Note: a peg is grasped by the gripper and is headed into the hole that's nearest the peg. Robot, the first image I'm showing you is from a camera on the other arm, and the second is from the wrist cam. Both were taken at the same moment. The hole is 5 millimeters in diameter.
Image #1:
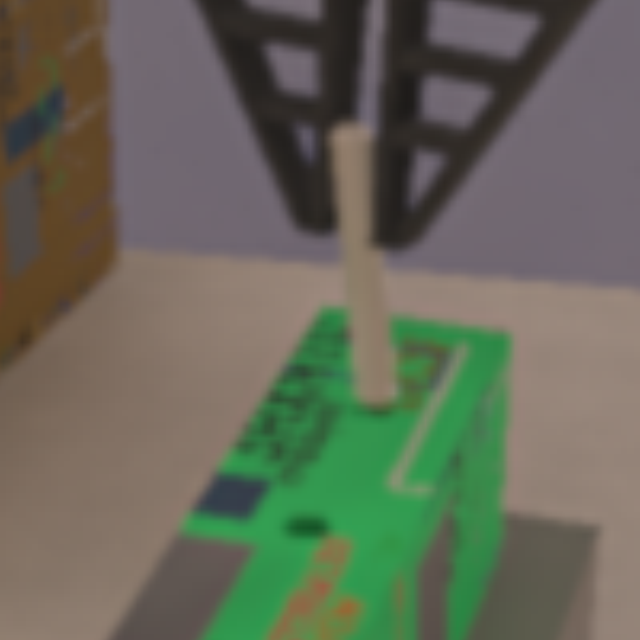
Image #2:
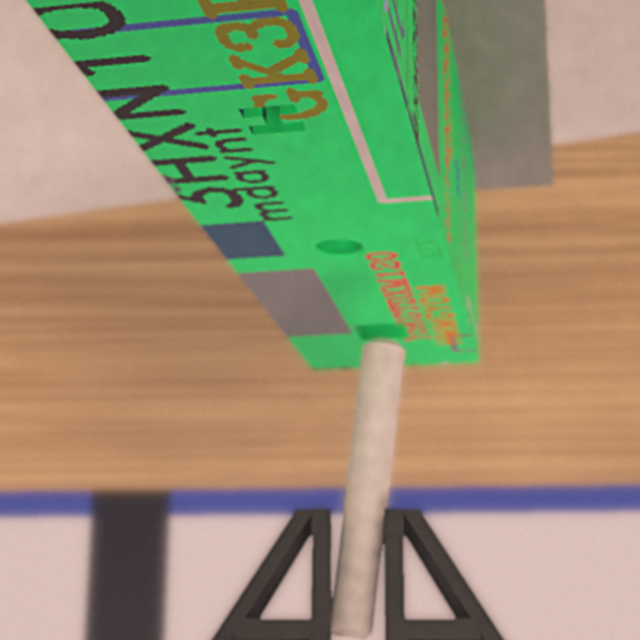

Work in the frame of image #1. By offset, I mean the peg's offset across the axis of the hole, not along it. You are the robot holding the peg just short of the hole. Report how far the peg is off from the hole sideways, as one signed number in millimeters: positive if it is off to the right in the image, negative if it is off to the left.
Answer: +7.2 mm
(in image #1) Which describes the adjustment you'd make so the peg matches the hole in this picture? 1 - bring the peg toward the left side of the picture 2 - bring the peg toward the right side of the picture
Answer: 1
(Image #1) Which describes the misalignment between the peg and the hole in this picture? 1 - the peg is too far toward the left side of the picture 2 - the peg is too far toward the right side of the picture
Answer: 2
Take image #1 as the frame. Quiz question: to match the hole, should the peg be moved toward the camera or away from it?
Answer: Toward it
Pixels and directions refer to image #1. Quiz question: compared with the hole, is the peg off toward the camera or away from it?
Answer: Away from it
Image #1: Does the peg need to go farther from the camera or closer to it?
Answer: Closer to the camera, by 4.7 mm.
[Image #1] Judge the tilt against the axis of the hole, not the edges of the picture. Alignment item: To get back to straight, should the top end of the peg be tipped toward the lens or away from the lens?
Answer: The top end should be tipped 3° toward the lens.
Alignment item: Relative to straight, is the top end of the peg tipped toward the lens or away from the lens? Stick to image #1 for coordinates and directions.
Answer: The top end is tipped 3° away from the lens.
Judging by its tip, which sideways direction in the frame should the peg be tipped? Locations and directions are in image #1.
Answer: Left
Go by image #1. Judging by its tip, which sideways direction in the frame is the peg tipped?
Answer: Right
